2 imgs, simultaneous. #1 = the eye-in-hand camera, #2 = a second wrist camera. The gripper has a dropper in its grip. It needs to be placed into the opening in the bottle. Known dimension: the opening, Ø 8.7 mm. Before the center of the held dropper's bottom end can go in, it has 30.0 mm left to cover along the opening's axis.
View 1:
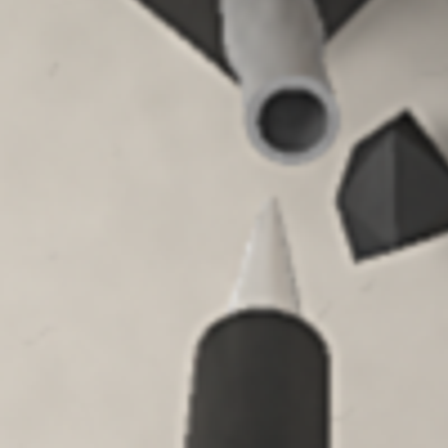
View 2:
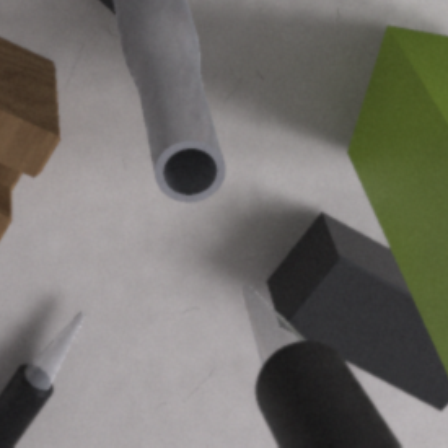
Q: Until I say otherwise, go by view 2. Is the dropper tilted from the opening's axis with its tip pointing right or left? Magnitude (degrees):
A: Left, 8°
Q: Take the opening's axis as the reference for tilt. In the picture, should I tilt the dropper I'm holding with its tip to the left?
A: No
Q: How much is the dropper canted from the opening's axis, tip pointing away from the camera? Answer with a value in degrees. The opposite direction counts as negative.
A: 10
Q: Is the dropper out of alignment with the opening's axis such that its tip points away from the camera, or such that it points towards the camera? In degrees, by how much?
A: Away, 10°
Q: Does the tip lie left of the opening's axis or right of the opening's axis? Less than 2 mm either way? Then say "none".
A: Right
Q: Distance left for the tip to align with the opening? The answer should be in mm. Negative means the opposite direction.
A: 3.8
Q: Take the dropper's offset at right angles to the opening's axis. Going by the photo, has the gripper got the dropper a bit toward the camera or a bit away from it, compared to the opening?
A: A bit away from the camera, 1.0 mm.
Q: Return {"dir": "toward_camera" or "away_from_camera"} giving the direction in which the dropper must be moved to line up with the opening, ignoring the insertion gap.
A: {"dir": "toward_camera"}
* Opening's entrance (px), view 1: [292, 120]
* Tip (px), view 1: [270, 204]
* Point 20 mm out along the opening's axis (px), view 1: [303, 171]
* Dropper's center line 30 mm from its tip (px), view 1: [260, 393]
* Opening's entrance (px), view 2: [190, 171]
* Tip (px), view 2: [246, 290]
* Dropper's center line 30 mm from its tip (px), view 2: [314, 405]
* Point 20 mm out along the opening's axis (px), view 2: [207, 247]
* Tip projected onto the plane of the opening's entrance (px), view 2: [214, 171]
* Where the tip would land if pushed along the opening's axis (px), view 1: [259, 122]
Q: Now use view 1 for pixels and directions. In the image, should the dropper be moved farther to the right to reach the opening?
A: Yes
